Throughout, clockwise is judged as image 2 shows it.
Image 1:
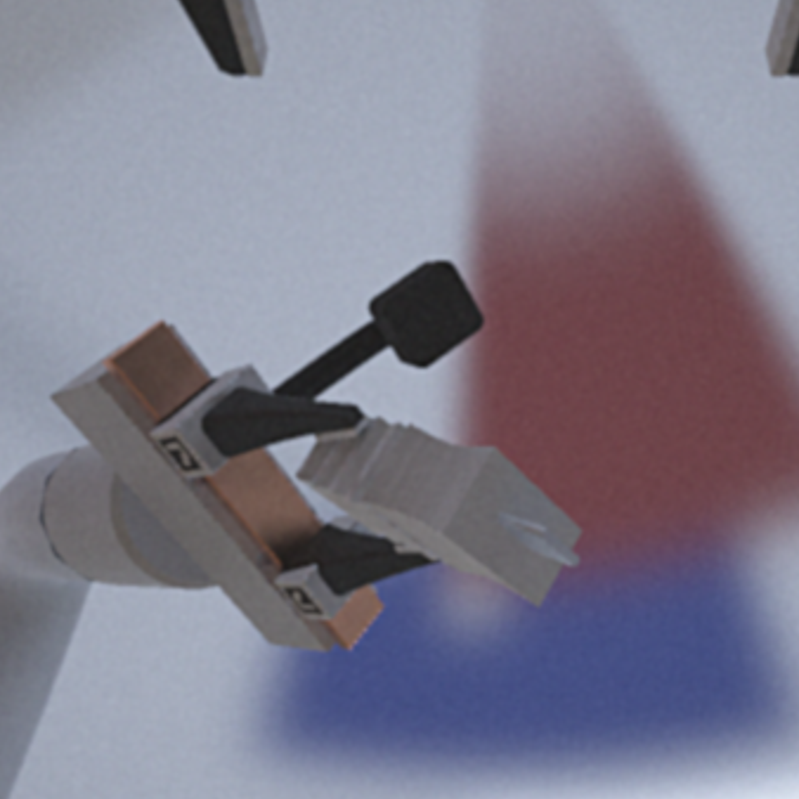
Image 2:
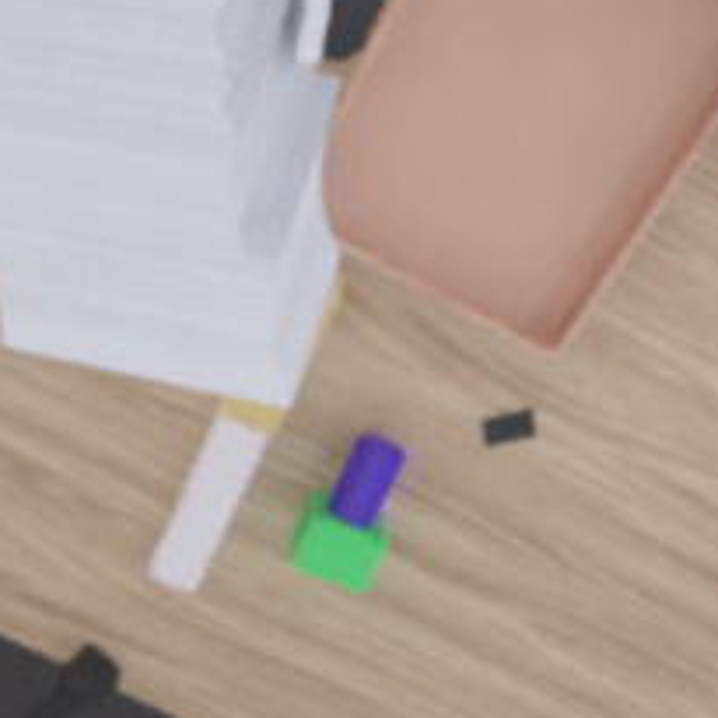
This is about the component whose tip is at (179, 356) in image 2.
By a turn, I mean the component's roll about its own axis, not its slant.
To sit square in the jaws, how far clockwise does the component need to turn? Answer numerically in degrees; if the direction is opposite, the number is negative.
-19

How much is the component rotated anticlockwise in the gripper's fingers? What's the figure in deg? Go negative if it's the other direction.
-19
